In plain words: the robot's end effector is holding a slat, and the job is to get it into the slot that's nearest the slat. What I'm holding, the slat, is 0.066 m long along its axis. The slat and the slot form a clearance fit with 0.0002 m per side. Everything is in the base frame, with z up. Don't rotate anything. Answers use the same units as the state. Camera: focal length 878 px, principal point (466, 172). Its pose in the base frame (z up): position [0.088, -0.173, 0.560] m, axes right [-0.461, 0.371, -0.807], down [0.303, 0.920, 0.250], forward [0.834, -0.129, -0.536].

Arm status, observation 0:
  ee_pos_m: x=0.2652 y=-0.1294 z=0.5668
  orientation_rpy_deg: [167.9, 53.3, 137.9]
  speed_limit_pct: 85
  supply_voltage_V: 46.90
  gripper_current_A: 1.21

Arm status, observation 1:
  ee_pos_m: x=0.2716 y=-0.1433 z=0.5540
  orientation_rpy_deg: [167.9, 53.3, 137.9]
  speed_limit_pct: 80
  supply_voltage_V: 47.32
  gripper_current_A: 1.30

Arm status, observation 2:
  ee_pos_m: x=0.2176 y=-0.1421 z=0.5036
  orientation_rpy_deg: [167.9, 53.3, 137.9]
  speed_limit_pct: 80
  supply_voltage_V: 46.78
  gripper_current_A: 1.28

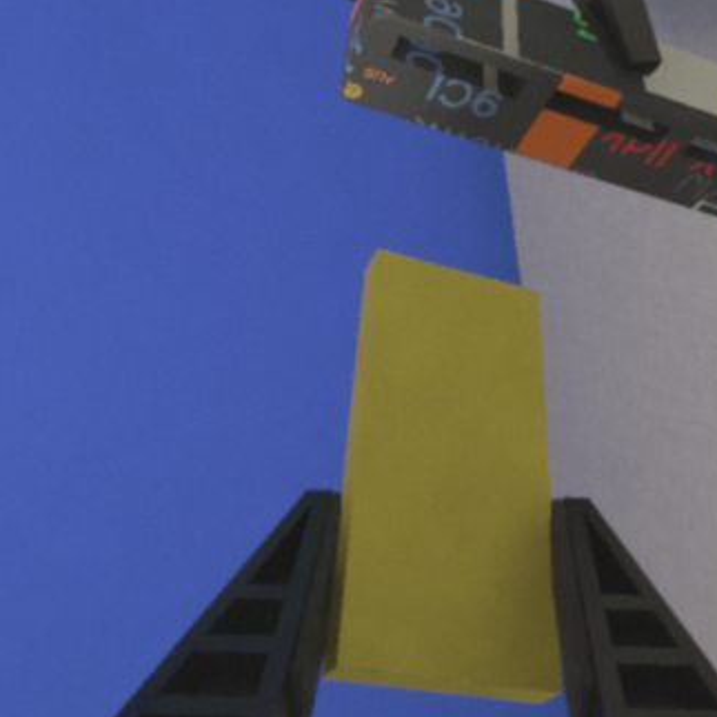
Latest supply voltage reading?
46.78 V
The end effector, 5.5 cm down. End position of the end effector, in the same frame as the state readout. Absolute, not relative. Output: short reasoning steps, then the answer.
Now at x=0.2176 y=-0.1421 z=0.5036
Move by x=0.0000 y=0.0000 z=-0.0550
x: 0.2176 + 0.0000 = 0.2176
y: -0.1421 + 0.0000 = -0.1421
z: 0.5036 - 0.0550 = 0.4486
So: x=0.2176 y=-0.1421 z=0.4486
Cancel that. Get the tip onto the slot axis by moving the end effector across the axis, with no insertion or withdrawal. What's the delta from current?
x=0.0001 y=0.0001 z=0.0000
